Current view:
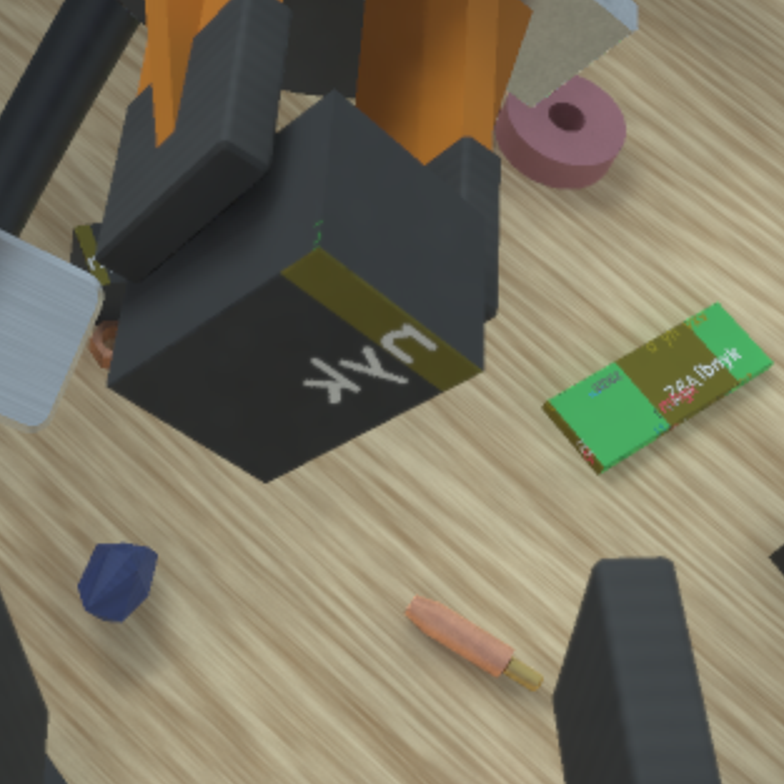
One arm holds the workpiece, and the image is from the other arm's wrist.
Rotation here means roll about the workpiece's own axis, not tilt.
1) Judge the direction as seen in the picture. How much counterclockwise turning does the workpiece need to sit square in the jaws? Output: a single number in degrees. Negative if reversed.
5
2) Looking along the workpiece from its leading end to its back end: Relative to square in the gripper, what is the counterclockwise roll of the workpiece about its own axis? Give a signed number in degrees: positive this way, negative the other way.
-5
